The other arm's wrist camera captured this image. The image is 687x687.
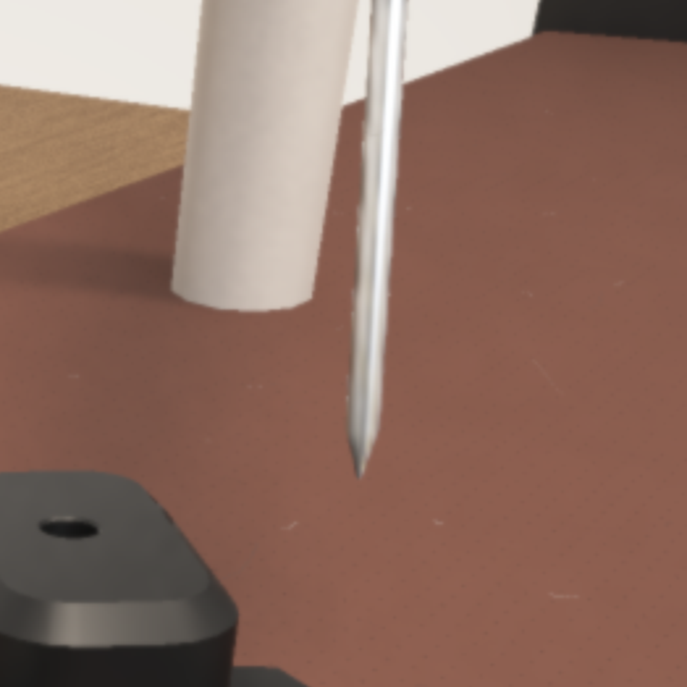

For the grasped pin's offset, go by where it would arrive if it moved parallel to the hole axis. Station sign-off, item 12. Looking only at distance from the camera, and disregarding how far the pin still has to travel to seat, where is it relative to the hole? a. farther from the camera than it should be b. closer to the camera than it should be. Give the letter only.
a
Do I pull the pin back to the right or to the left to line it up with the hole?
left
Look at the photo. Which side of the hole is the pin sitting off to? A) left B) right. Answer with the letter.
B
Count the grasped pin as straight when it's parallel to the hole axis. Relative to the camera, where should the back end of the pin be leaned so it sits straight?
Toward the camera
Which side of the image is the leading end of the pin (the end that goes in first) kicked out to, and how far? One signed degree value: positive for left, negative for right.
-4°
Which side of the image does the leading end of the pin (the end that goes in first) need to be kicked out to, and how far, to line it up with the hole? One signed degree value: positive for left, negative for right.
4°
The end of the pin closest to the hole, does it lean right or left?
It leans right.
